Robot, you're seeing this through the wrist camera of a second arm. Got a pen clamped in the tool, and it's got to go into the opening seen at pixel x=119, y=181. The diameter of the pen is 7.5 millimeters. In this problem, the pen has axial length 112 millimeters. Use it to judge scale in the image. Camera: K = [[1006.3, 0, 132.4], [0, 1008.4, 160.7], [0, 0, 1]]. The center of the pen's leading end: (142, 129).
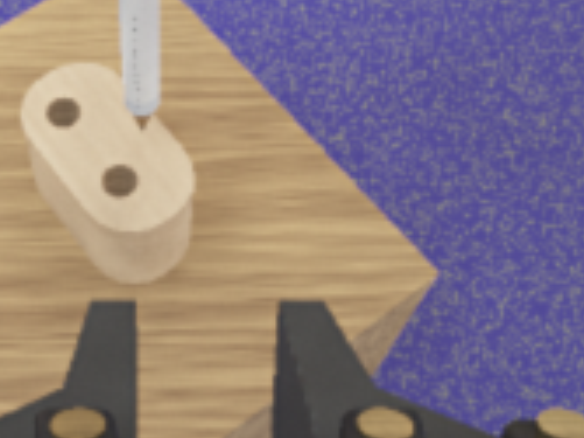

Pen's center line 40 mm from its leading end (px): (139, 24)
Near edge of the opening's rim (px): (120, 197)
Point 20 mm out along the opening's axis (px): (116, 136)
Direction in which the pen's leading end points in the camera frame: [0.02, 0.48, 0.88]
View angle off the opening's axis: 27 deg
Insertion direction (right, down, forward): [0.02, 0.48, 0.88]
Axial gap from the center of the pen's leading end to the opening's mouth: 2 mm
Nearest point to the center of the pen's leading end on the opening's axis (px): (119, 176)
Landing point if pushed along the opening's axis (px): (142, 134)
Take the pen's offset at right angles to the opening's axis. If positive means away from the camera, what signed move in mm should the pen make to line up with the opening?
-12 mm
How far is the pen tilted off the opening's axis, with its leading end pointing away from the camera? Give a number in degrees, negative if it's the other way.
0
